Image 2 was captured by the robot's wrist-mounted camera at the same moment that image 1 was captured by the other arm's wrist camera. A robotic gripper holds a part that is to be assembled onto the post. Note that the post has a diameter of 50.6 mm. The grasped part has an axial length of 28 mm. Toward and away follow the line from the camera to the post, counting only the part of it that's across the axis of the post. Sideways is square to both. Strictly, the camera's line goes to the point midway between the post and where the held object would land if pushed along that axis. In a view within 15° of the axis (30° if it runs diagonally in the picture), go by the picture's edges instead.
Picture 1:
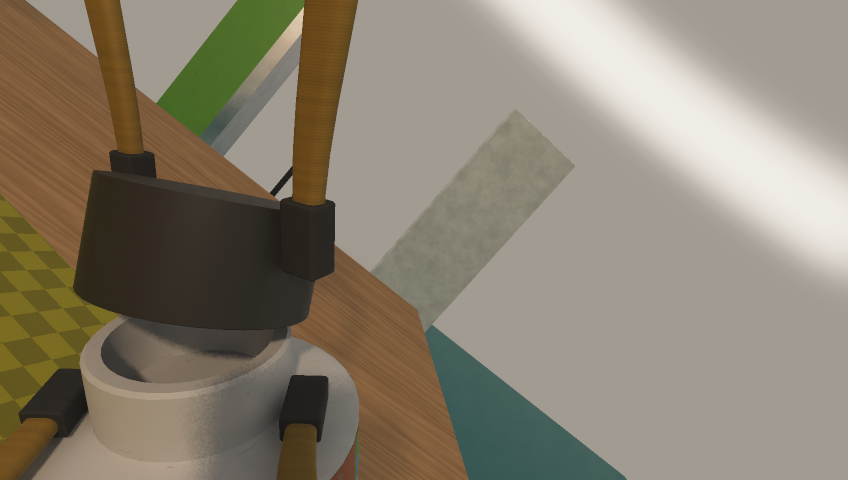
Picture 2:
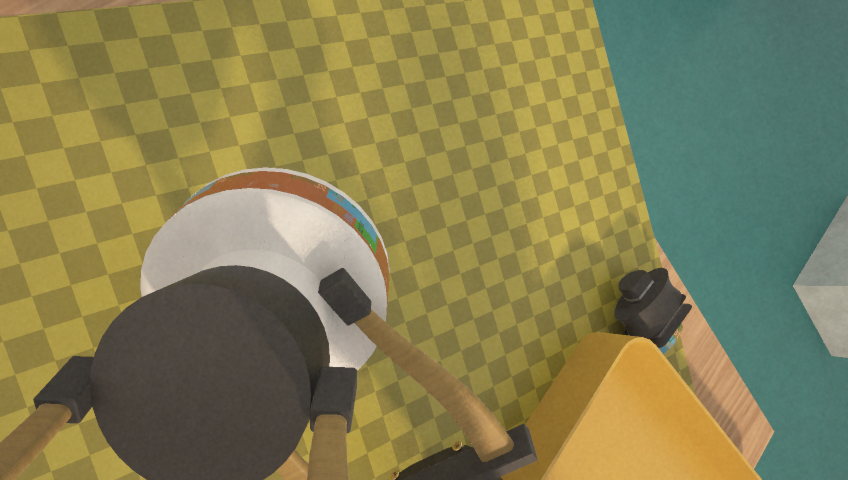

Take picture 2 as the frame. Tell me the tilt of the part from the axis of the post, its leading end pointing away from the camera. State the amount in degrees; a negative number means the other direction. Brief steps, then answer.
Leading end at (237,356)
20 mm back along its center line: (212,380)
If it were straight, that would be at (216,402)
The difference has a component of 16.1 px closer to the camera
At about 2.81 px/mm, that's 16.1 / 2.81 = 5.7 mm
Its back end leans asin(5.7 / 20) = 17° that way, so its leading end points farther from the camera
Answer: 17

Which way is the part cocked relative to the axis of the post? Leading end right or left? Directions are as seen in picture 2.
Right

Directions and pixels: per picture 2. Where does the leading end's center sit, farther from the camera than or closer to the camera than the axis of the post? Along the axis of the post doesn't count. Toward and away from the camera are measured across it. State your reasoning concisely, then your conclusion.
Picture 2: leading end at (237,356), post at (247,345)
Picture 1: leading end at (199,298), post at (191,335)
Let g be the gap along the axis, d the offset away from picture 2's camera, and s the offset to the right in picture 2
s ≈ -1.2 mm
In picture 2 it looks 3.8 mm out along the axis: 0.65 g + 0.76 d = 3.8
In picture 1 it looks 9.1 mm out along the axis: 0.87 g - 0.08 d - 0.49 s = 9.1
Solving: g = 9.5 mm, d = -3.1 mm
Answer: Closer
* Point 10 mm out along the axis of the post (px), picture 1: (188,301)
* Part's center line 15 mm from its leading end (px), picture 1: (210,242)
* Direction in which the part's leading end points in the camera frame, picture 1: [-0.20, 0.98, 0.06]
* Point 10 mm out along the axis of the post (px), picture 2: (238,365)
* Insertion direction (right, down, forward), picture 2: [-0.01, -0.44, 0.90]
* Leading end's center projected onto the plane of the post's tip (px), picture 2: (246,337)
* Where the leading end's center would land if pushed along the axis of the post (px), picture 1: (202,330)

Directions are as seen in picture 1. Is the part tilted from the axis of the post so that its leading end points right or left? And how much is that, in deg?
15° left

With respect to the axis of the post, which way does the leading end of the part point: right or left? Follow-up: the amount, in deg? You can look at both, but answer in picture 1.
15° left

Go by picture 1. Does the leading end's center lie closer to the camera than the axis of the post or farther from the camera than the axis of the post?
Farther

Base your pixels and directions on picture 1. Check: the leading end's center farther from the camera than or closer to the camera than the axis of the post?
Farther
